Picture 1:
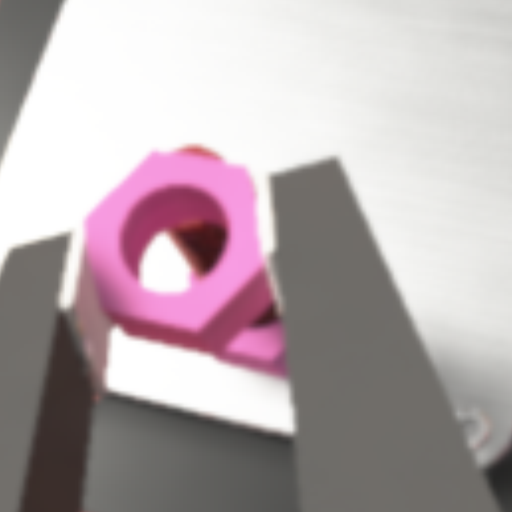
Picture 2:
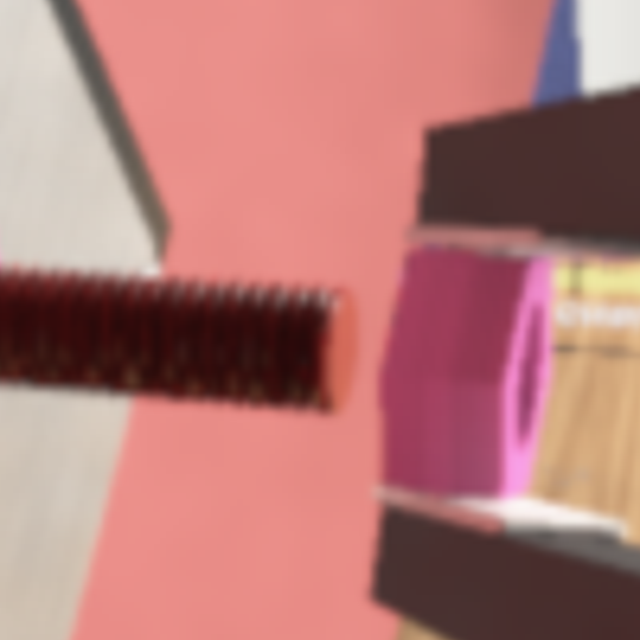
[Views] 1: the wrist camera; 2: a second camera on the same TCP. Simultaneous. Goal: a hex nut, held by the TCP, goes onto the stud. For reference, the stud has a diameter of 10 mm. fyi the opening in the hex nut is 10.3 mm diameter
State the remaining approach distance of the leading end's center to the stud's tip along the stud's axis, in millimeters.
7.5 mm
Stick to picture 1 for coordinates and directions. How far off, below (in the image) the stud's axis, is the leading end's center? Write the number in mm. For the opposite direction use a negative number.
12.7
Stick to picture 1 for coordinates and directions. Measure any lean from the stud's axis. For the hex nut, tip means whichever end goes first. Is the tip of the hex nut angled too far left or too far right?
Too far left
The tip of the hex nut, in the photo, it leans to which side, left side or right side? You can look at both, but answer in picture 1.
left
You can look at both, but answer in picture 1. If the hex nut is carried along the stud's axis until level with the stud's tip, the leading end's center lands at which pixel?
(214, 298)
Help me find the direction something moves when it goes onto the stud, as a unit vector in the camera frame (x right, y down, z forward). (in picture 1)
[0.23, 0.38, 0.90]
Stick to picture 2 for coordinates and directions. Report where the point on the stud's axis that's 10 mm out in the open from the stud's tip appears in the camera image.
(476, 360)
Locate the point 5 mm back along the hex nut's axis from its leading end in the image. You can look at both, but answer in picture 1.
(182, 250)
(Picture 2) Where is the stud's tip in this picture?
(344, 351)
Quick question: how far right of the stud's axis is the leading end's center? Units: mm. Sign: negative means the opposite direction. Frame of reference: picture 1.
3.1
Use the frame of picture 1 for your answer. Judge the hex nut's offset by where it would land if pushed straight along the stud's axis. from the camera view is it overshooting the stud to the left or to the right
to the right
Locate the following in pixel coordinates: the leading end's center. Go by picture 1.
(194, 270)
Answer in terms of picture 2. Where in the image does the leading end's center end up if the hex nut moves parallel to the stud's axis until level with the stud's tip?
(302, 357)
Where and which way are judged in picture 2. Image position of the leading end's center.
(407, 364)
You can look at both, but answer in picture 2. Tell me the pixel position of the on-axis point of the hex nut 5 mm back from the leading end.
(479, 372)
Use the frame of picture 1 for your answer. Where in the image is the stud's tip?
(186, 185)
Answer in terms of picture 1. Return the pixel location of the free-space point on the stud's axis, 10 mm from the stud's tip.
(159, 142)
